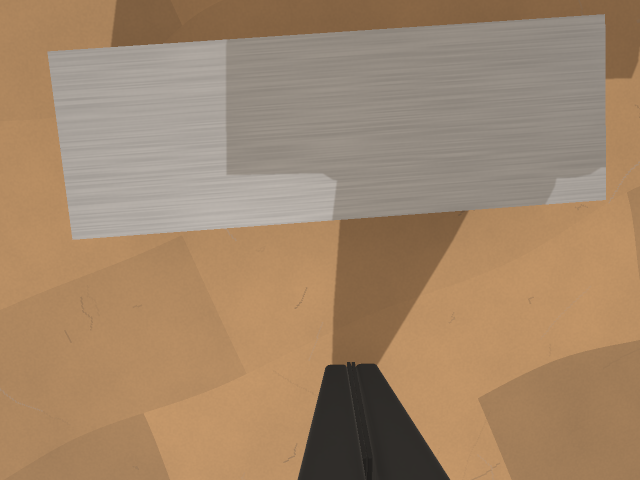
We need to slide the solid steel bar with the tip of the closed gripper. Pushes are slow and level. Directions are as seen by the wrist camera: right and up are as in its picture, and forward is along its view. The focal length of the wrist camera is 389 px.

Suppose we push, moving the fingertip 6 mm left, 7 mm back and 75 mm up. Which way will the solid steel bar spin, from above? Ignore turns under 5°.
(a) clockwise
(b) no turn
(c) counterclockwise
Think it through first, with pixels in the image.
The push goes from (350, 385) to (330, 114).
In the image, it goes mostly up.
The center of mass is at (332, 137).
The push's line passes through the center of mass.
Pushing up, through the center of mass, slides it with almost no turn.
Answer: b
